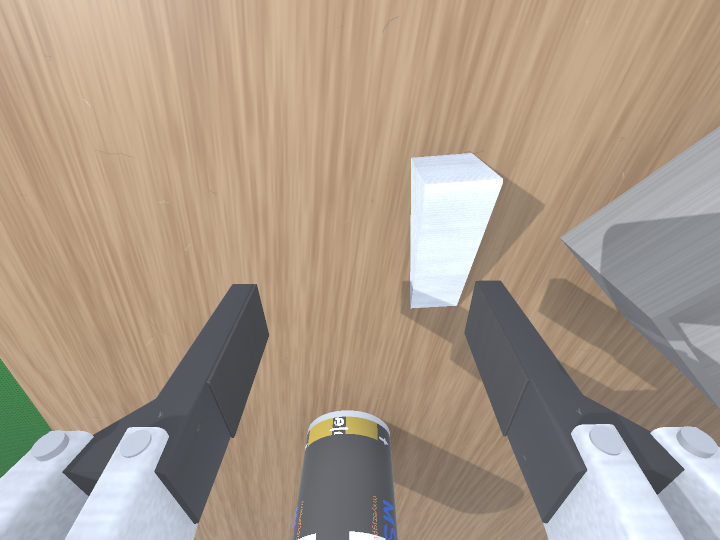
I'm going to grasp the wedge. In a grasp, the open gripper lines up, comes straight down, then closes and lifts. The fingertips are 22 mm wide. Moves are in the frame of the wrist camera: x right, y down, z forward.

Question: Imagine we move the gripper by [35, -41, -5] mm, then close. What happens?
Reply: The fingers miss it, and close on air.
